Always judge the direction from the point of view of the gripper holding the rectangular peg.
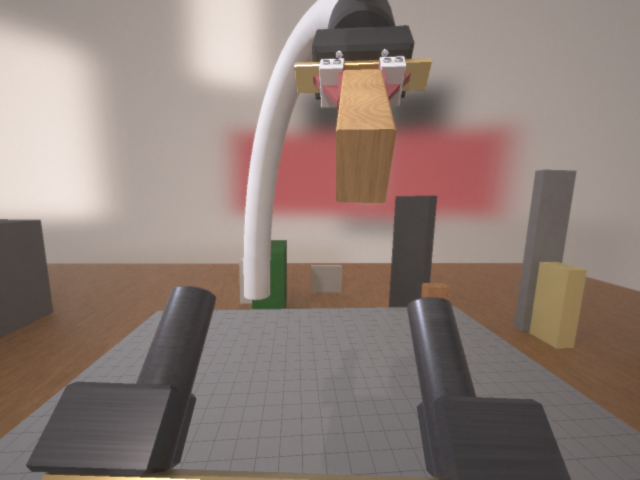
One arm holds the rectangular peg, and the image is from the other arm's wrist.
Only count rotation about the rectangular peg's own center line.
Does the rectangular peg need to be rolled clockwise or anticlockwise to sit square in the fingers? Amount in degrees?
0°
